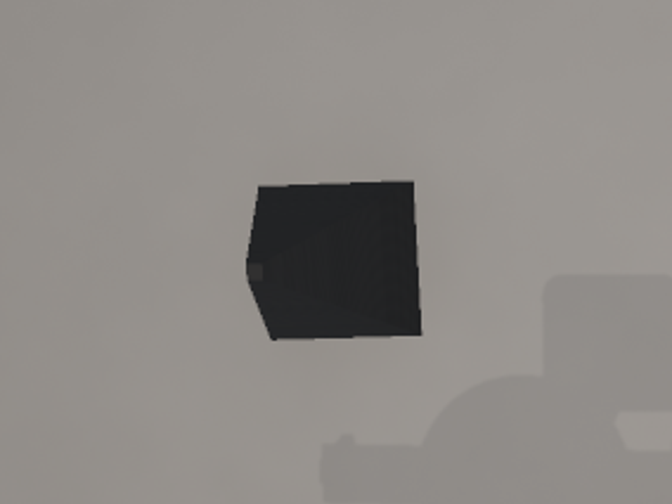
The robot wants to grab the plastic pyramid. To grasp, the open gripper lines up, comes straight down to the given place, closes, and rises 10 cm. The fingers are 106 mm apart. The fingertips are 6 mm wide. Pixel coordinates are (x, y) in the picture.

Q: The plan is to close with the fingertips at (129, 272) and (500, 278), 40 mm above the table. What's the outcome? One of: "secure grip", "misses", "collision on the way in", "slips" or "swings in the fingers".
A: secure grip
